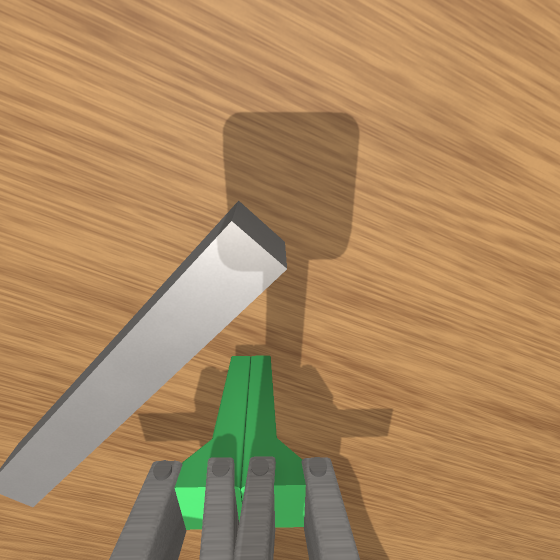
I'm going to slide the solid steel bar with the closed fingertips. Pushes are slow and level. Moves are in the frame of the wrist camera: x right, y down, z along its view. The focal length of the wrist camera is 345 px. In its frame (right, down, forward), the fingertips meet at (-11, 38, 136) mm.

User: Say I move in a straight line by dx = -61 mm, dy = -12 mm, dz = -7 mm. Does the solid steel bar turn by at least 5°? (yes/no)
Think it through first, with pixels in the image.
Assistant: The push goes from (252, 376) to (86, 350).
In the image, it goes mostly left.
The center of mass is at (120, 377).
The push's line passes above the center of mass.
Pushing left, above the center of mass, turns it counterclockwise.
Answer: yes
